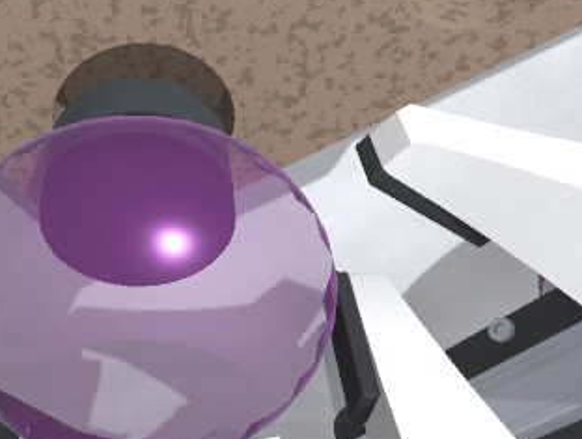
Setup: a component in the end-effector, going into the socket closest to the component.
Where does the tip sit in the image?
(138, 150)

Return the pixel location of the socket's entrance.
(143, 124)

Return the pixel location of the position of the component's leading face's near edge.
(139, 78)

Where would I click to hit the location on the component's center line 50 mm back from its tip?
(134, 392)

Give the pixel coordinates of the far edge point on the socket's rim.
(142, 191)

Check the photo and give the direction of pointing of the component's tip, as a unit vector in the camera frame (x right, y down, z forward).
[0.01, -0.76, 0.65]

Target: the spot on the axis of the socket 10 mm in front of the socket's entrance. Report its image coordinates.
(143, 161)

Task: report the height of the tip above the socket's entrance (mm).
2.7 mm

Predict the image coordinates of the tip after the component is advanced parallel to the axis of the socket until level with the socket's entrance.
(138, 141)

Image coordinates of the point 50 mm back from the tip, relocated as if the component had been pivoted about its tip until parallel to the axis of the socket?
(134, 392)

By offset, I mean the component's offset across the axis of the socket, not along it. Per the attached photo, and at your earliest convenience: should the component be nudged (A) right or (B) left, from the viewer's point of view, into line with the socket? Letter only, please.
A

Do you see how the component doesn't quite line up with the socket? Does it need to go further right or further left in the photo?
It needs to go further right.

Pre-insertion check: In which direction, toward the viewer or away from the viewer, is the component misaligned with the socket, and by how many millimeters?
Away from the viewer, 3.8 mm
